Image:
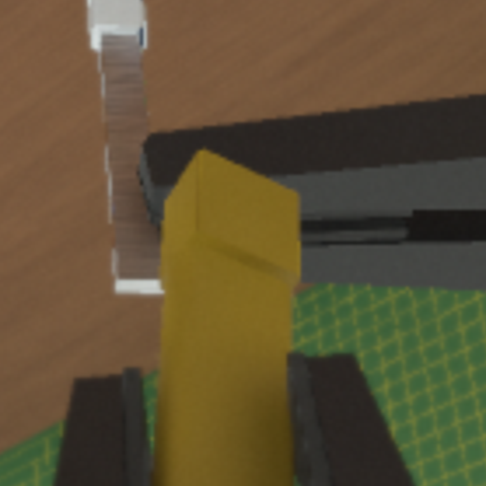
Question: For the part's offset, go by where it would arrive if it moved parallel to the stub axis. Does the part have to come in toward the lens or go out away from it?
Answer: out
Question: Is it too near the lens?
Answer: Yes
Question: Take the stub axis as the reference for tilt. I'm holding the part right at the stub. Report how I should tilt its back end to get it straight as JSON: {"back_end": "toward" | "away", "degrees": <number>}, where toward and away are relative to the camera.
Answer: {"back_end": "away", "degrees": 3}
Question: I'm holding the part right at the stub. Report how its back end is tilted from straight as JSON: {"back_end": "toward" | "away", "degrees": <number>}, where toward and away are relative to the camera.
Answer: {"back_end": "toward", "degrees": 3}
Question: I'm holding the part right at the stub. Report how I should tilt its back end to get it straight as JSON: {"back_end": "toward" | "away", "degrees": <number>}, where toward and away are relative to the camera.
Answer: {"back_end": "away", "degrees": 3}
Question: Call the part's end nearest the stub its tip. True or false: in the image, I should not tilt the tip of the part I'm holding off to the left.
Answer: False
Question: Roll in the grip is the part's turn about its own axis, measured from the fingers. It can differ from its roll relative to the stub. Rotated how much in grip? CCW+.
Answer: -32°
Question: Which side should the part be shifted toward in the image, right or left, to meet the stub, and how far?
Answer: Left, 13 mm
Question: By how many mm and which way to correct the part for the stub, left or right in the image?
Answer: 13 mm left
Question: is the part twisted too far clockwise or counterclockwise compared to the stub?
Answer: clockwise
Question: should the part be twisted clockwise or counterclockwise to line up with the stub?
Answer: counterclockwise
